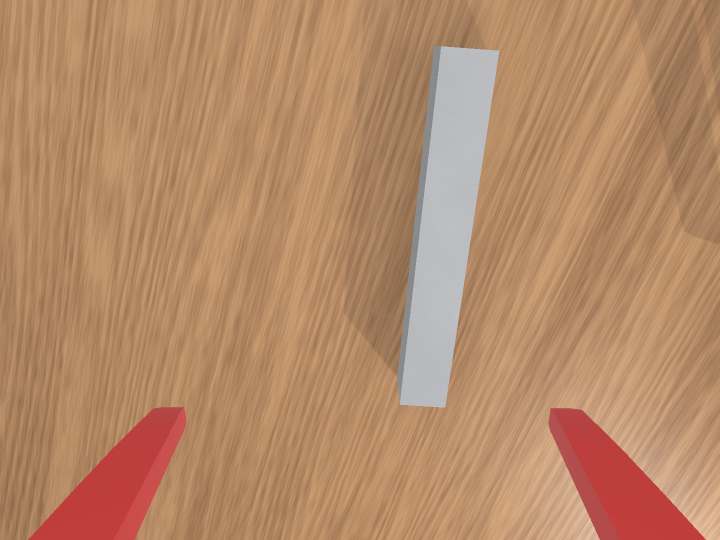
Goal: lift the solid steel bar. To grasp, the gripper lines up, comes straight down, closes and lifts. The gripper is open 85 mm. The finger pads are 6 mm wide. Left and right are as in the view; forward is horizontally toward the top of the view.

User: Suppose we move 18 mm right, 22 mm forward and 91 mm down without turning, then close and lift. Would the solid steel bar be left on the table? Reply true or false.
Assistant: false

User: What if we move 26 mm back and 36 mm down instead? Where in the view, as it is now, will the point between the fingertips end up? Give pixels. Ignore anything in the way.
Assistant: (366, 413)

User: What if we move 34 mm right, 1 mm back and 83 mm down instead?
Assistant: (457, 279)
